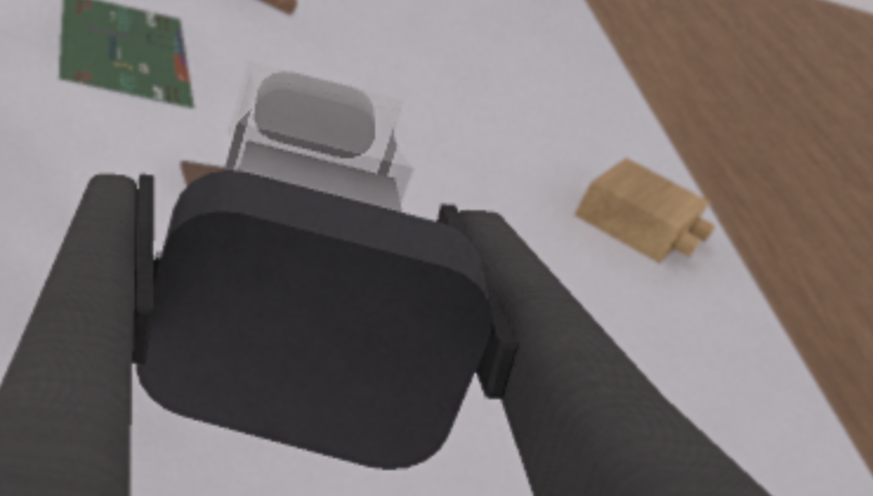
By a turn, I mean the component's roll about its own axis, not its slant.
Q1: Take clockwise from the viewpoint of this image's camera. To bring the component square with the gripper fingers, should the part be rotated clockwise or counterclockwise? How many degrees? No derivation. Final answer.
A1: counterclockwise, 6°

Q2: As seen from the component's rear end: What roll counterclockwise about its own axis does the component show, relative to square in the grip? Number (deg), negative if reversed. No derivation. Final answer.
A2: -6

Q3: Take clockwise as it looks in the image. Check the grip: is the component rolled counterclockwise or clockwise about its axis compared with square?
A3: clockwise

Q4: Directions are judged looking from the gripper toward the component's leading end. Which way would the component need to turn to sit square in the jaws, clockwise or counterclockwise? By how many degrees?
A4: counterclockwise, 6°
